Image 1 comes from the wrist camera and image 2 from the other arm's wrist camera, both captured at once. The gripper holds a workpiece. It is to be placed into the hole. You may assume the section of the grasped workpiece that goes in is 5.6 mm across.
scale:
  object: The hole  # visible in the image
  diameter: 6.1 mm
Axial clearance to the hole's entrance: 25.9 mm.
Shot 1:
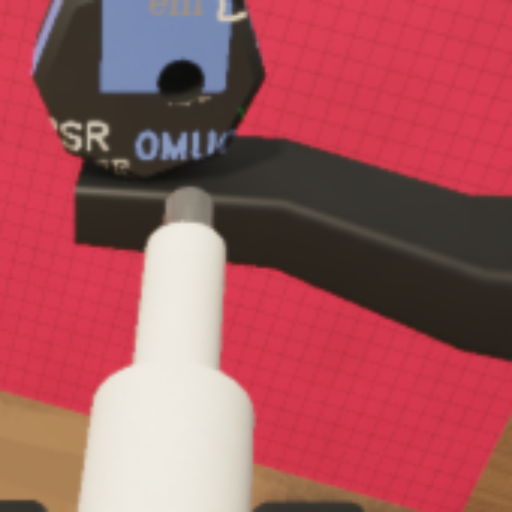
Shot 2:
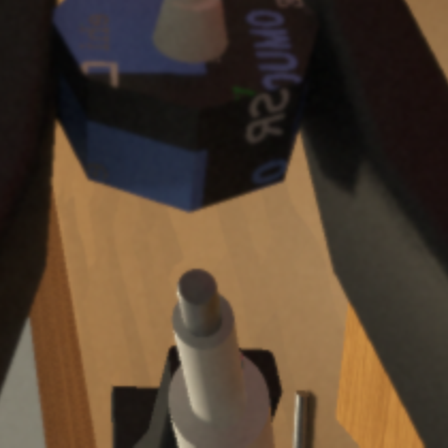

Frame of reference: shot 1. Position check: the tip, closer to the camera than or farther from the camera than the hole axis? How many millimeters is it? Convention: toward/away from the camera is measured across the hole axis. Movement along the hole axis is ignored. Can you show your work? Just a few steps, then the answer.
Shot 1: tip at (189, 204), hole at (180, 82)
Shot 2: tip at (196, 286), hole at (181, 147)
Let g be the gap along the axis, d the offset away from shot 1's camera, and s the offset to the right in shot 1
s ≈ -0.7 mm
In shot 1 it looks 13.8 mm out along the axis: 0.4 g + 0.91 d = 13.8
In shot 2 it looks 18.2 mm out along the axis: 0.72 g + 0.02 d + 0.7 s = 18.2
Solving: g = 25.9 mm, d = 3.8 mm
Answer: farther, 3.8 mm
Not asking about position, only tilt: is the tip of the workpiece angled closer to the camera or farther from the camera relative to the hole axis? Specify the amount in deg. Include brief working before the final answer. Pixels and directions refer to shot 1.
If it were straight, the workpiece would be seen about 30° from end-on
It's seen about 40° from end-on
Its rear end leans 40 - 30 = 10° farther from the camera, so its tip points closer to the camera
Answer: closer, 10°
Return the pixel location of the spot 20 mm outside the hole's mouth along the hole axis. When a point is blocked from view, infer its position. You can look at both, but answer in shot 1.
(189, 152)
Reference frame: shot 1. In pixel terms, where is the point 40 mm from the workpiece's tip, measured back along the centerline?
(167, 474)
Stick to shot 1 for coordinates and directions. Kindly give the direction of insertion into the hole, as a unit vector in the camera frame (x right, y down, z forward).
[0.05, -0.66, 0.75]
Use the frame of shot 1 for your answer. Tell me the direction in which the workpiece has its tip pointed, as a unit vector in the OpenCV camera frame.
[0.14, -0.78, 0.61]
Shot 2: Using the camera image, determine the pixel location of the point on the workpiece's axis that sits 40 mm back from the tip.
(222, 420)
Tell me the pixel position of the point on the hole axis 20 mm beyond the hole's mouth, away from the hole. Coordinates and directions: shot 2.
(172, 257)
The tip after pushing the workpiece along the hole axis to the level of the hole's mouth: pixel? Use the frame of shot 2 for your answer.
(211, 147)
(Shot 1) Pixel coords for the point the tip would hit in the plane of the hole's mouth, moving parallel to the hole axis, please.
(178, 109)
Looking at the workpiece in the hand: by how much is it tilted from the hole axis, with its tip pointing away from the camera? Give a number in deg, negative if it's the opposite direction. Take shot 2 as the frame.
-7
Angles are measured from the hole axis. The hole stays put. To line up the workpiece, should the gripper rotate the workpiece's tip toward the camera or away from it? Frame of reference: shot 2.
Rotate the tip 7° away from the camera.
